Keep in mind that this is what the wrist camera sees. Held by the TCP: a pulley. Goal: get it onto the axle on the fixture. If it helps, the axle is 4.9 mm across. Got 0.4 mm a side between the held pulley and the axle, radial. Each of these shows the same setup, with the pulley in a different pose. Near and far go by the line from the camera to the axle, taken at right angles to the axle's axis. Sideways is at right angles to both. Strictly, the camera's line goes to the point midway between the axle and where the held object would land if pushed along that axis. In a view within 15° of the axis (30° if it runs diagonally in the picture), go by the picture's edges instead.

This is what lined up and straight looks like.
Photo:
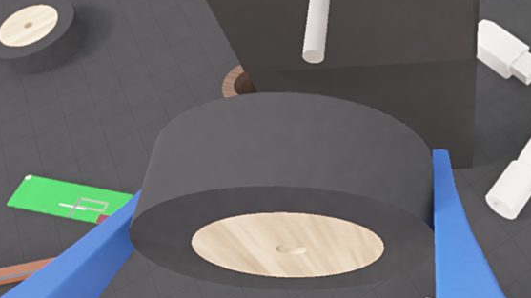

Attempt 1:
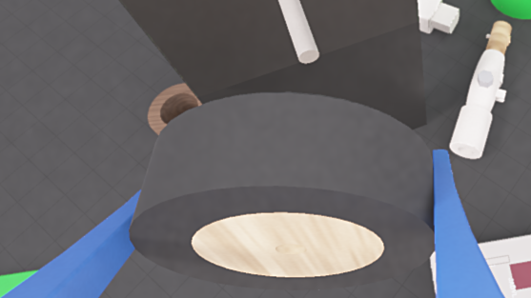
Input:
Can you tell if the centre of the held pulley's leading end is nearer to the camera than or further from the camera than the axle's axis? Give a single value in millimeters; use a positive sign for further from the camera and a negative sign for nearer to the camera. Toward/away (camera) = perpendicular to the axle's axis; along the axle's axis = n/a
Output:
-3
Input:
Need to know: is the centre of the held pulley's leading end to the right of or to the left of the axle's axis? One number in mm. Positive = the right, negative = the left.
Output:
-9

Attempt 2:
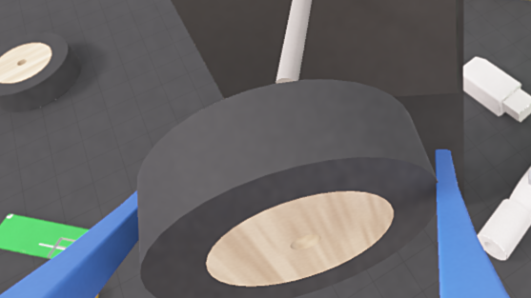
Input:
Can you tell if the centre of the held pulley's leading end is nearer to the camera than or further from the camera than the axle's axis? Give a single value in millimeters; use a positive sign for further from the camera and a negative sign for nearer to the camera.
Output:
-2
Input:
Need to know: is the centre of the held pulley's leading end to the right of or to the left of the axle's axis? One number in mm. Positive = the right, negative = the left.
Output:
3

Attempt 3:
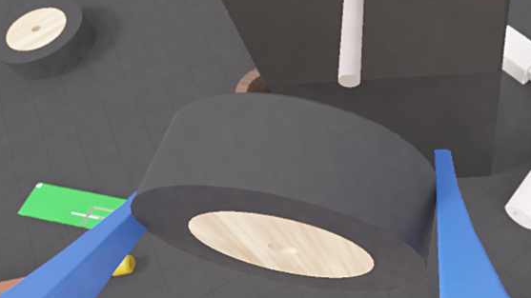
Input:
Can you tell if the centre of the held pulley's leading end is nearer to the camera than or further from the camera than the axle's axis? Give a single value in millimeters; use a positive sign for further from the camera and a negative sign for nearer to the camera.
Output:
2
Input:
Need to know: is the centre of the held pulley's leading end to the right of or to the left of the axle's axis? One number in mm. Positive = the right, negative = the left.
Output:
-7

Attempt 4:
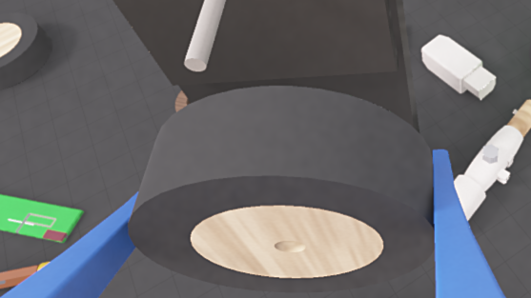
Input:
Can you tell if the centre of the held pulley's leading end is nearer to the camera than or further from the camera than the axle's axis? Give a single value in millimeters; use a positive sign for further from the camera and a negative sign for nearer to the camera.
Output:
-12
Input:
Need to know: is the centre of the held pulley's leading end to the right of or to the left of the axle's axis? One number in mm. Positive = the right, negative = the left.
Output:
26

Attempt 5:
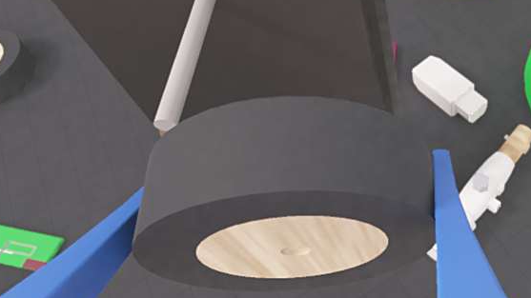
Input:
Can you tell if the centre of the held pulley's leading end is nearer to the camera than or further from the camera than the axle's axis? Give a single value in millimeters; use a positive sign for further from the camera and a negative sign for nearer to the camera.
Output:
-18
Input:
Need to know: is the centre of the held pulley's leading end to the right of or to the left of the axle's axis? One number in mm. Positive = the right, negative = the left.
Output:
28

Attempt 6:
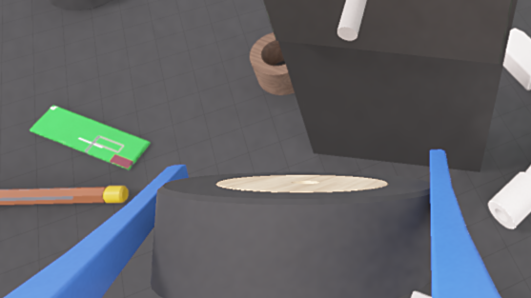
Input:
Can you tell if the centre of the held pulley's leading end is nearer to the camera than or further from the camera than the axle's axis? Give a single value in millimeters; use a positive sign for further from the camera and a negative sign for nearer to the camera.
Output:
4
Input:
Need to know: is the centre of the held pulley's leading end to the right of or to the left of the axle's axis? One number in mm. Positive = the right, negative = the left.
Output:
0

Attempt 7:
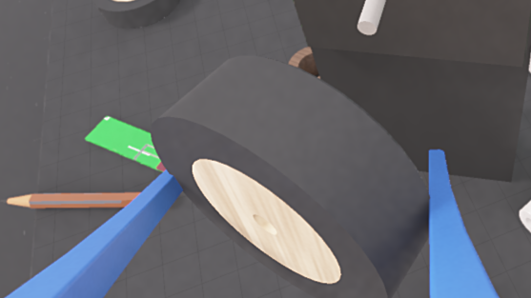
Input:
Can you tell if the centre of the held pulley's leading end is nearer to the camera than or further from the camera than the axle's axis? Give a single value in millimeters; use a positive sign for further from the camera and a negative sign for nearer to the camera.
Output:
-1
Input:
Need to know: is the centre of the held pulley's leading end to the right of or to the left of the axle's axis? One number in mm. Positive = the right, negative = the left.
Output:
0
